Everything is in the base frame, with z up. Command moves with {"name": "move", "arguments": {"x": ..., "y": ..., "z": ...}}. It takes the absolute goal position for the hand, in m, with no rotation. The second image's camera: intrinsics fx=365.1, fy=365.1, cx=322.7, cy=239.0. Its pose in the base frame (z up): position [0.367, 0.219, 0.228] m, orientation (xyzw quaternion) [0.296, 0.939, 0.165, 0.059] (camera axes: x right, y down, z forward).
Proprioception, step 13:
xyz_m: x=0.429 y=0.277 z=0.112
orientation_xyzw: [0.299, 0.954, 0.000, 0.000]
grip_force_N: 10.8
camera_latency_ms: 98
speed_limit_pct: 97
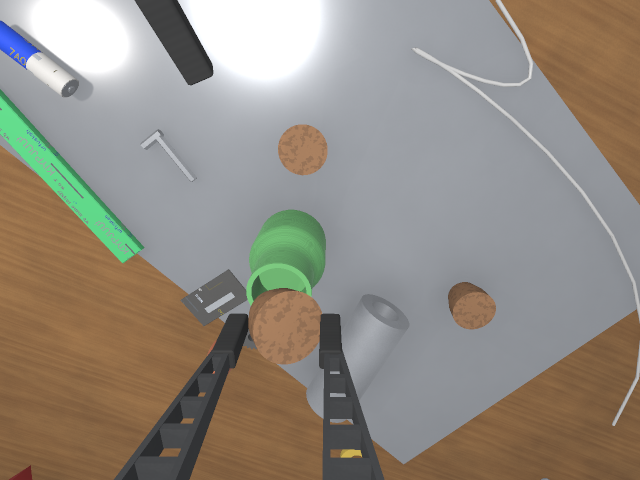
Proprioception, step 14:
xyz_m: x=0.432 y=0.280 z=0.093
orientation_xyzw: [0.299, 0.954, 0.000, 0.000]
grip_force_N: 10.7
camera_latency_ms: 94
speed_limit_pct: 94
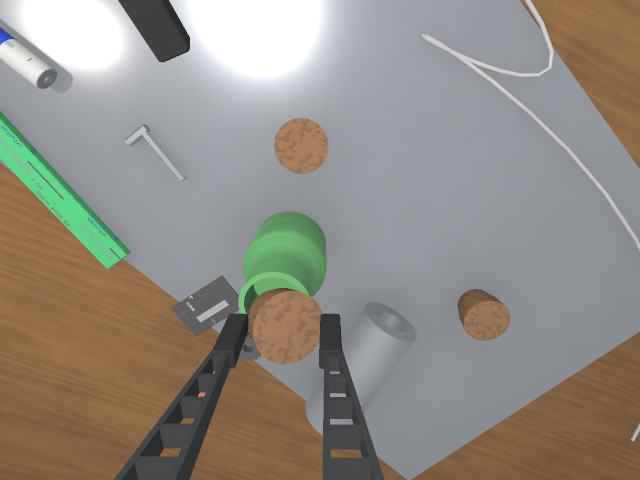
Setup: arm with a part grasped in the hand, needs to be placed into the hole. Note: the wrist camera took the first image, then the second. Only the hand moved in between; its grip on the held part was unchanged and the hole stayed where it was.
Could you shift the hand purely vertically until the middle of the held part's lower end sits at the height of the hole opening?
{"name": "move", "arguments": {"x": 0.432, "y": 0.280, "z": 0.087}}
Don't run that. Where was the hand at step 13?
x=0.429 y=0.277 z=0.112
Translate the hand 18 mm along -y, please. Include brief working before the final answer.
Now at x=0.432 y=0.280 z=0.093
Move by x=0.000 y=-0.018 z=0.000
x: 0.432 + 0.000 = 0.432
y: 0.280 - 0.018 = 0.262
z: 0.093 + 0.000 = 0.093
Answer: {"name": "move", "arguments": {"x": 0.432, "y": 0.262, "z": 0.093}}
